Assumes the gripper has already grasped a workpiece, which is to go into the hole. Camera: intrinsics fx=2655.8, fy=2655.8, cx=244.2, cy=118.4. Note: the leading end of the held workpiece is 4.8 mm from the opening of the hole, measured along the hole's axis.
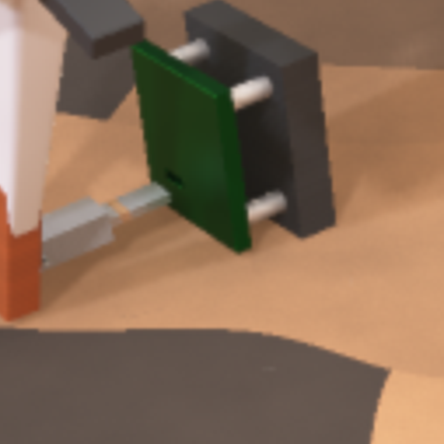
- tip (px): (163, 191)
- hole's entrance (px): (174, 178)
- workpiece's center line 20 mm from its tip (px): (88, 223)
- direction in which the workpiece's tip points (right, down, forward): [0.85, -0.36, 0.40]
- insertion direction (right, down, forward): [0.83, -0.34, 0.44]
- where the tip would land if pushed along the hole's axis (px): (180, 184)

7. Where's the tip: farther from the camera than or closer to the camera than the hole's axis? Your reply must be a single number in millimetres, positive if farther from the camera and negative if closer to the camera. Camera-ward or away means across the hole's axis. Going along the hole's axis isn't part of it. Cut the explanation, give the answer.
-2.0

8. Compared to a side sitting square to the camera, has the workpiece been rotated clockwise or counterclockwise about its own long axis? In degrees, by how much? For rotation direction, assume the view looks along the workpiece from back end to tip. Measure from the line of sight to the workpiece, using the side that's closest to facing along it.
Can't tell exactly from this view: probably between 70 degrees clockwise and 16 degrees clockwise. I'd look again from closer, or from another side.

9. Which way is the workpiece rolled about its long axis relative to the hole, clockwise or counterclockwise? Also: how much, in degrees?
Unclear from this view: probably between 14 degrees clockwise and 39 degrees counterclockwise. A closer look or another angle would help.
